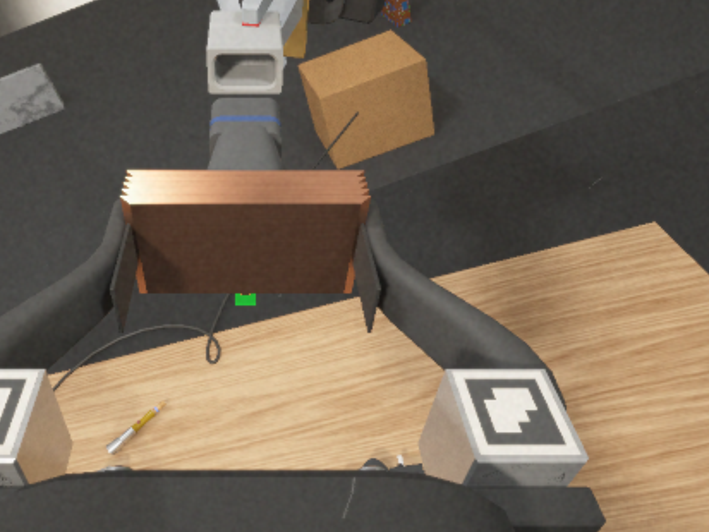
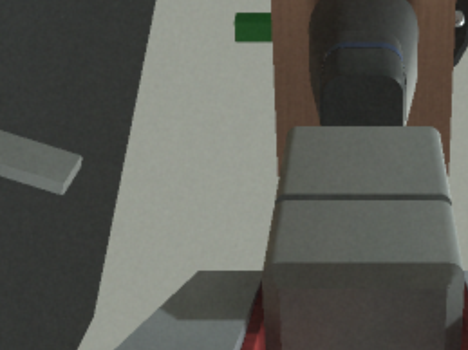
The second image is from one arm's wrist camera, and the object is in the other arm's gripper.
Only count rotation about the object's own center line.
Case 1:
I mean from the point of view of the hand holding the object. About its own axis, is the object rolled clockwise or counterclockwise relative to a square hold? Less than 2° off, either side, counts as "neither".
neither
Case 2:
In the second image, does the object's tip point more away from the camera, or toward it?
Toward
